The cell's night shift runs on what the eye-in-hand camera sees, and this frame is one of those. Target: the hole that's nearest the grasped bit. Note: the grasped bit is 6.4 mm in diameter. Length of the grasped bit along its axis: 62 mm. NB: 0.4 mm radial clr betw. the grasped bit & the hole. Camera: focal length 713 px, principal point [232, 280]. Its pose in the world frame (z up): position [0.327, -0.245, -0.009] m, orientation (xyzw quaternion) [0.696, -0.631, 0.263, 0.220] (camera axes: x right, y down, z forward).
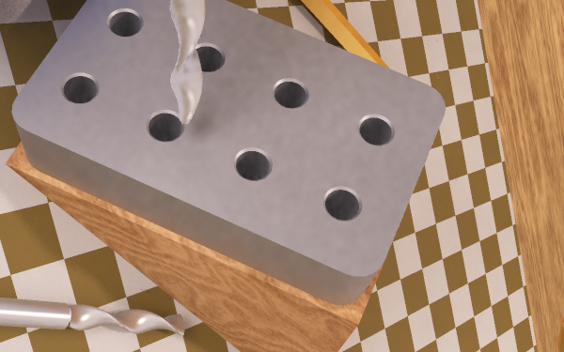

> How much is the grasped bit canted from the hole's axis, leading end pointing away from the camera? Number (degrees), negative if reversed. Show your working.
If it were straight, the grasped bit would be seen about 35° from end-on
It's seen about 49° from end-on
Its back end leans 49 - 35 = 14° farther from the camera, so its leading end points closer to the camera
Answer: -14

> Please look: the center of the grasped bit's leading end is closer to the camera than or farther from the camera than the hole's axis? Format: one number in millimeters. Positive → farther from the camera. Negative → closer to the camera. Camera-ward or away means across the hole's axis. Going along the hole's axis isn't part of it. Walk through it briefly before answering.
Leading end at [185, 113], hole at [165, 125]
Gap along the axis ≈ 7.2 mm
Pushed straight in, it lands at [185, 133]
Its miss has a component of 7.4 px closer to the camera
Scale that way ≈ 3.91 px/mm
Offset = 7.4 / 3.91 = 1.9 mm
Answer: -1.9

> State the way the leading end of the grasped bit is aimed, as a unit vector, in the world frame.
[-0.51, -0.53, -0.68]

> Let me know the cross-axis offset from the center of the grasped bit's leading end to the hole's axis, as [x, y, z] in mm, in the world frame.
[1.5, 3.2, -3.0]

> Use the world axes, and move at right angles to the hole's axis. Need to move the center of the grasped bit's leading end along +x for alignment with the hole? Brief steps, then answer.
Move right ≈ -4.2 mm, along [0.06, -0.81, 0.58]
Move farther from the camera ≈ 1.9 mm, along [0.95, -0.13, -0.28]
x: -4.2 × 0.06 + 1.9 × 0.95 = 1.6 mm
Answer: Yes

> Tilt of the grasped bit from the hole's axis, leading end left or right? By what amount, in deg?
1 degree right
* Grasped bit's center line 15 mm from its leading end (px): [186, 52]
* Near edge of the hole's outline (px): [165, 139]
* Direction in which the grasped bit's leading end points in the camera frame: [-0.07, 0.58, 0.81]
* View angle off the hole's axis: 35 degrees
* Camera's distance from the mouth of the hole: 15.8 cm
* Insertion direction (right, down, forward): [-0.08, 0.38, 0.92]
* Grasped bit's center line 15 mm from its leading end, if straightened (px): [187, 66]
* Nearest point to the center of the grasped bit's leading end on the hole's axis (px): [165, 105]
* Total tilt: 13 degrees
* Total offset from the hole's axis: 4.6 mm
